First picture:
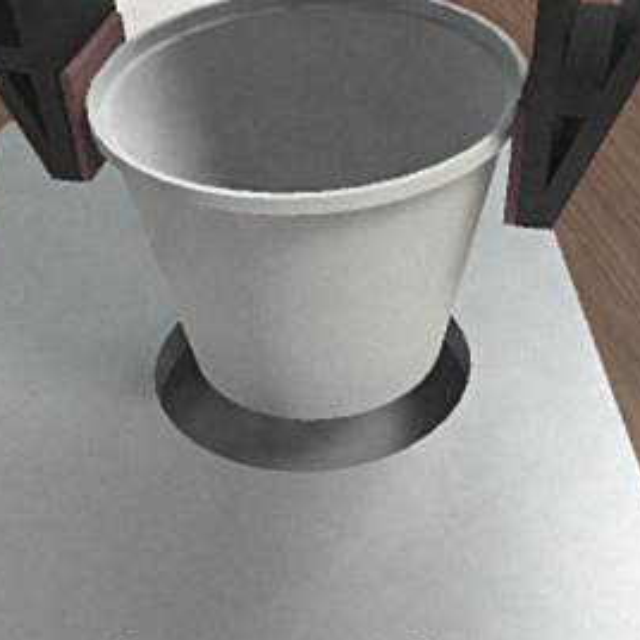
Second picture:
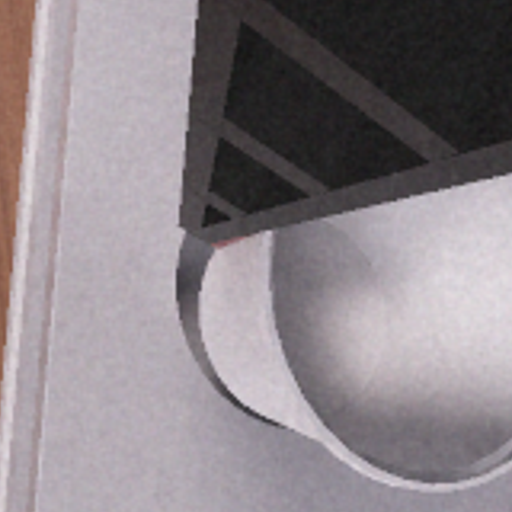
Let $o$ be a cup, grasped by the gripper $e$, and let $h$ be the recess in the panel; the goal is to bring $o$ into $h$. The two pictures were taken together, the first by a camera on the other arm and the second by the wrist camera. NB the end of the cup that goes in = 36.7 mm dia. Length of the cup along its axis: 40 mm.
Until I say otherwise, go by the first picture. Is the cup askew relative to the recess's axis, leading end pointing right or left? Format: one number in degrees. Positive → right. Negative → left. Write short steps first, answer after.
Leading end at [317, 337]
30 mm back along its center line: [308, 151]
If it were straight, that would be at [307, 151]
The difference has a component of 1.4 px right
At about 7.74 px/mm, that's 1.4 / 7.74 = 0.2 mm
Its back end leans asin(0.2 / 30) = 0° that way
Final answer: 0
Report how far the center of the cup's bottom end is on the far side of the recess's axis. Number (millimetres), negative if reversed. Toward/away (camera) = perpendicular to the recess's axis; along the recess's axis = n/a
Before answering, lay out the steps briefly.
The first picture: leading end at [317, 337], recess at [311, 361]
The second picture: leading end at [299, 316], recess at [304, 295]
Let g be the gap along the axis, d the offset away from the first picture's camera, and s the offset to the right in the first picture
s ≈ 1.1 mm
In the first picture it looks 3.5 mm out along the axis: 0.78 g + 0.63 d = 3.5
In the second picture it looks 3.3 mm across the axis (down is positive): 0.92 d - 0.39 s = 3.3
Solving: g = 1.2 mm, d = 4.1 mm
Final answer: 4.1
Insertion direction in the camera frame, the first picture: [0.07, 0.65, 0.76]
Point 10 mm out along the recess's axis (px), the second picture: [334, 287]
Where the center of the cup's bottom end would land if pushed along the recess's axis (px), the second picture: [296, 317]
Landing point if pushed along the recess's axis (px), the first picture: [317, 343]
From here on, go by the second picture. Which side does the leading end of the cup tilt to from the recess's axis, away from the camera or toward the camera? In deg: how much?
0 deg
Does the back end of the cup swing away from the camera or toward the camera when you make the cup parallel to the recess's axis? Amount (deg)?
0 deg
